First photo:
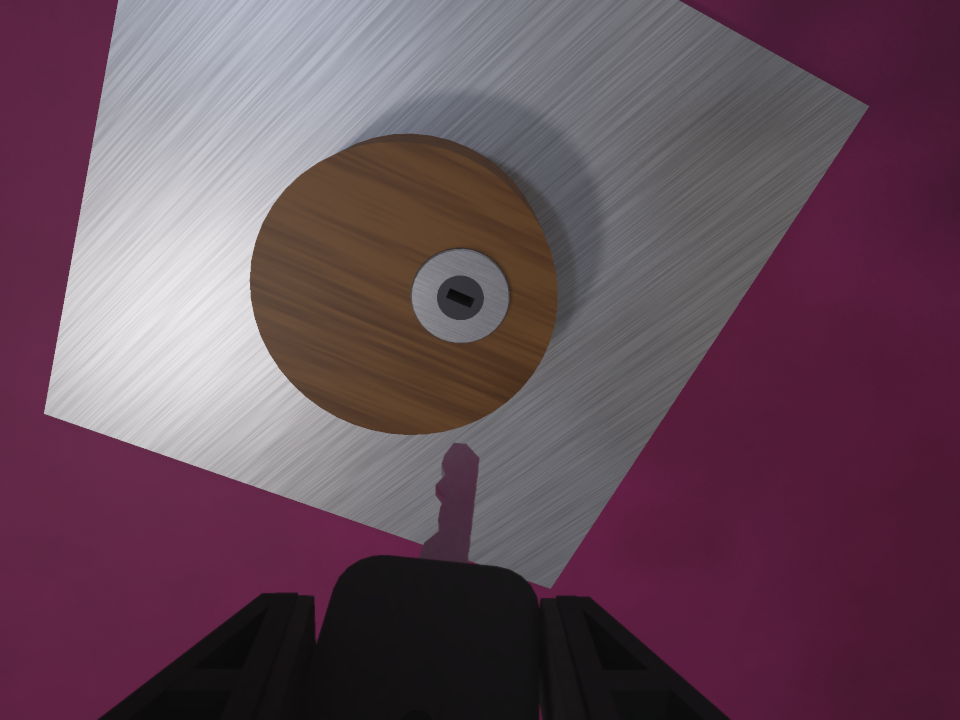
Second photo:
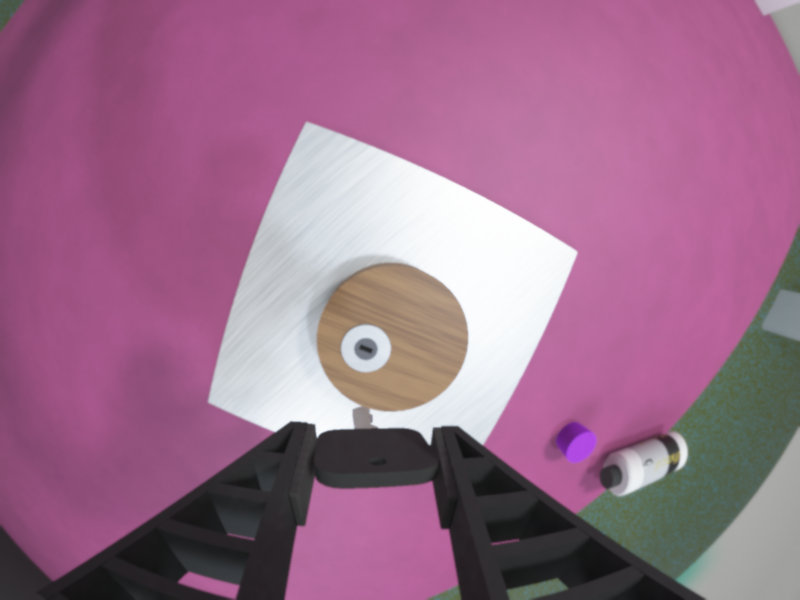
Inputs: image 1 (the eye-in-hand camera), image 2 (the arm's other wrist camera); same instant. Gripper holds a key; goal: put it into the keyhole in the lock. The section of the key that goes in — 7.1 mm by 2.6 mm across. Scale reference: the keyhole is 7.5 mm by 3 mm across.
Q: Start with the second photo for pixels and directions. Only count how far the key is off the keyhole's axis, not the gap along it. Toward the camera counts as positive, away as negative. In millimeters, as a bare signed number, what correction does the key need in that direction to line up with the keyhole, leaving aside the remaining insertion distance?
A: -2.1

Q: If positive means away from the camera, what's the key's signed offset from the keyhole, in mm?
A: -2.1 mm

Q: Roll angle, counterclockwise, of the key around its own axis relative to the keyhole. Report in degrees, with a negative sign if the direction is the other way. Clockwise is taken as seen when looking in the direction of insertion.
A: +21

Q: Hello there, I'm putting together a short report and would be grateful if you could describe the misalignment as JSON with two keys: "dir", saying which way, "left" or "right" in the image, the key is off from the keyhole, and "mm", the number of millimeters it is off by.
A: {"dir": "left", "mm": 1.8}

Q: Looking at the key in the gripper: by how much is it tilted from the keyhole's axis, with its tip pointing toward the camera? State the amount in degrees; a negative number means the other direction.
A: -12

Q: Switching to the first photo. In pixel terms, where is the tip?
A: (459, 448)

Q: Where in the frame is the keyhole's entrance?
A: (460, 298)

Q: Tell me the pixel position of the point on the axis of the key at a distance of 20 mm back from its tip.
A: (444, 546)

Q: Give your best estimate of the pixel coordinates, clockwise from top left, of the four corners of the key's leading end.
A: (453, 442), (466, 443), (465, 454), (453, 453)

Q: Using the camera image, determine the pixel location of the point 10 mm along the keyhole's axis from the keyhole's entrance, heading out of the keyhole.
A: (459, 310)

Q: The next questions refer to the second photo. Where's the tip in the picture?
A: (361, 410)

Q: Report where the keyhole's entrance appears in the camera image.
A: (365, 349)

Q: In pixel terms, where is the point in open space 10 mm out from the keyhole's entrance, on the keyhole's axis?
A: (366, 355)

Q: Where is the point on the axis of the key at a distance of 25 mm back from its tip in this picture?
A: (368, 436)

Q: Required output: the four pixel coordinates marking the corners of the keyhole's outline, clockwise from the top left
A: (360, 344), (373, 349), (371, 353), (358, 349)

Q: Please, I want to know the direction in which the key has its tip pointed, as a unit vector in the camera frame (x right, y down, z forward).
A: [-0.18, 0.03, 0.98]

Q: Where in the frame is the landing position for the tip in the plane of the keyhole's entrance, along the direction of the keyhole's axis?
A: (362, 345)

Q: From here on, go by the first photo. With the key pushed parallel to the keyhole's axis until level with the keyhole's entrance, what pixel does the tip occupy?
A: (466, 305)

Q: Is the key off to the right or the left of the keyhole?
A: It's off to the right.
